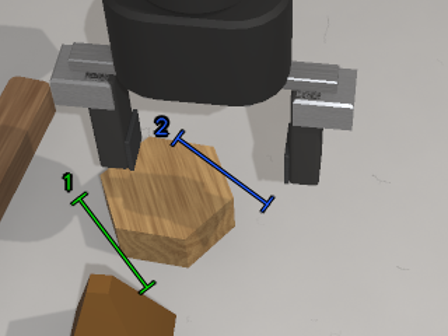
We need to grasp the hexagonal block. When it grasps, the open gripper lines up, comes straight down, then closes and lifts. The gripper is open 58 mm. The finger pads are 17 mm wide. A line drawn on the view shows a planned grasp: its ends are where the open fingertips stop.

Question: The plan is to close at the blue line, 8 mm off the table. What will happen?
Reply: It slips out as the fingers close.
